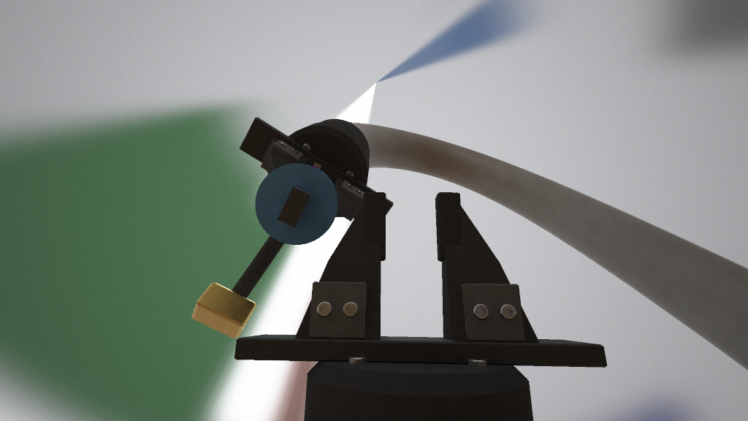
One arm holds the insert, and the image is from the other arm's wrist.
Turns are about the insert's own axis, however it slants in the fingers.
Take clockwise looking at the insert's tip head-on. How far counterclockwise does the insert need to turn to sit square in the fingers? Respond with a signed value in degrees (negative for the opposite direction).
-5

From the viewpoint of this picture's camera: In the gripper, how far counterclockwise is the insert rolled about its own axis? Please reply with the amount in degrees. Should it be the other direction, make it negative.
5

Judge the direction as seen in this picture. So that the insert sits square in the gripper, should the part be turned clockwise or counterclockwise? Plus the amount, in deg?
clockwise, 5 degrees
